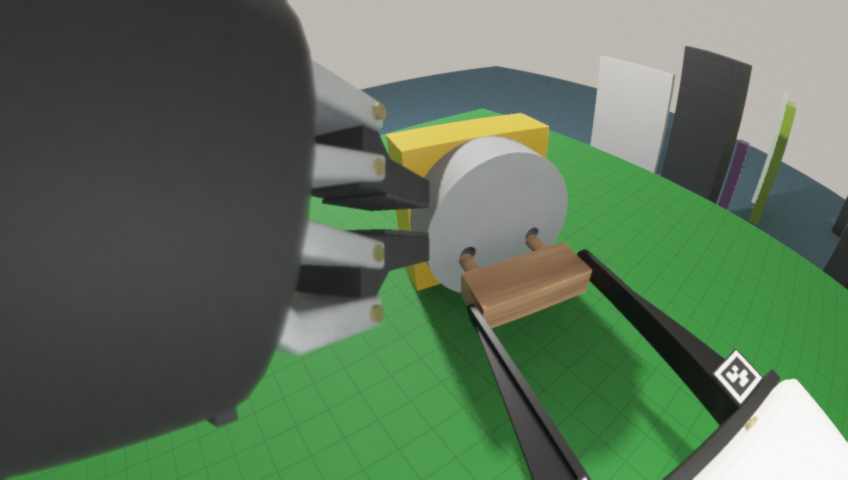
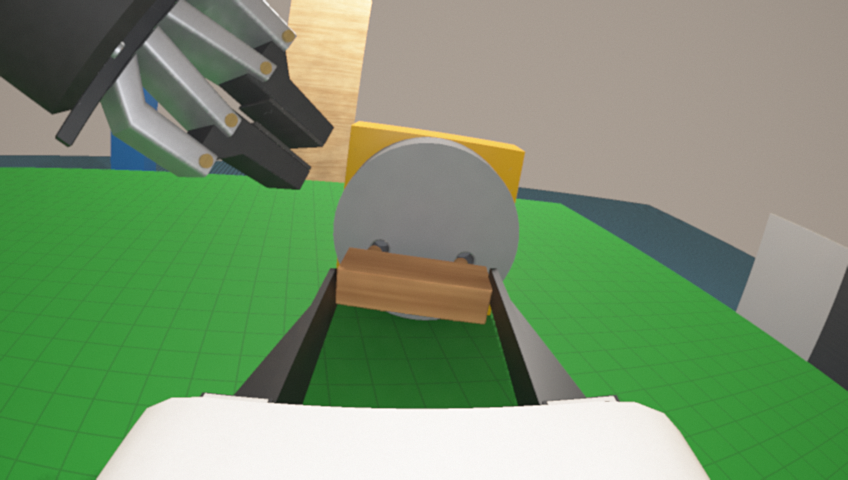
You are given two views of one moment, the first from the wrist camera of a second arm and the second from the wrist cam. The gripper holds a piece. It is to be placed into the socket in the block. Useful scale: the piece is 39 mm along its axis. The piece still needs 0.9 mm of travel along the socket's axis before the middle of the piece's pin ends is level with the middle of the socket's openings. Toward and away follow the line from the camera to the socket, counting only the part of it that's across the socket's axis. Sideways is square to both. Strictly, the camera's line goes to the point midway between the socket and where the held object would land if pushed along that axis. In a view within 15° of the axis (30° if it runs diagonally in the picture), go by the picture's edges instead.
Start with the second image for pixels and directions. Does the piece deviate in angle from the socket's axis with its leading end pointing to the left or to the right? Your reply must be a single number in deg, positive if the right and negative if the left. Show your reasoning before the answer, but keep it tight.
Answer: Leading end at x=417, y=258
30 mm back along its center line: x=413, y=287
If it were straight, that would be at x=416, y=288
The difference has a component of 2.9 px to the left
At about 2.73 px/mm, that's 2.9 / 2.73 = 1.1 mm
Its rear end leans asin(1.1 / 30) = 2° that way, so its leading end points to the right
So: 2

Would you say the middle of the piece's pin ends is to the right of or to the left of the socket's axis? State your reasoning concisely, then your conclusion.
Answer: Leading end at x=417, y=258, socket at x=422, y=255
Gap along the axis ≈ 0.9 mm
Pushed straight in, it lands at x=417, y=258
Its miss has a component of 5.3 px to the left
Scale that way ≈ 2.33 px/mm
Offset = 5.3 / 2.33 = 2.3 mm
So: Left

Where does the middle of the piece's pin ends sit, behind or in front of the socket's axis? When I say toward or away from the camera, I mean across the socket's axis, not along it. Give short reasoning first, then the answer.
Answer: The second image: leading end at x=417, y=258, socket at x=422, y=255
The first image: leading end at x=499, y=248, socket at x=501, y=244
Let g be the gap along the axis, d the offset away from the second image's camera, and s the offset to the right in the second image
s ≈ -2.3 mm
In the second image it looks 1.4 mm out along the axis: 0.36 g + 0.93 d + 0.02 s = 1.4
In the first image it looks 0.7 mm out along the axis: 0.75 g + 0.59 d + 0.31 s = 0.7
Solving: g = 1.0 mm, d = 1.2 mm
So: Behind

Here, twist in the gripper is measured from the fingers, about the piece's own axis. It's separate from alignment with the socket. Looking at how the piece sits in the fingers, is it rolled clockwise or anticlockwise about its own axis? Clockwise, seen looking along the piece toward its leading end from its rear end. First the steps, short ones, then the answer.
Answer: Across its leading end, its midline runs from x=366, y=251 to x=467, y=265
Square in the fingers, that would run from x=366, y=258 to x=468, y=259
So it's rolled about 8° clockwise
So: Clockwise
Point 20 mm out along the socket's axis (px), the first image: x=523, y=268
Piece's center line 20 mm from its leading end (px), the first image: x=519, y=273
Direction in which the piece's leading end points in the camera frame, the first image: [-0.32, -0.56, 0.76]
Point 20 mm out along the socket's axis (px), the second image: x=422, y=273
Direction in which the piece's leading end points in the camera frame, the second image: [0.04, -0.33, 0.94]
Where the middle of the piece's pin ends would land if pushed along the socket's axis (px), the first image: x=498, y=247
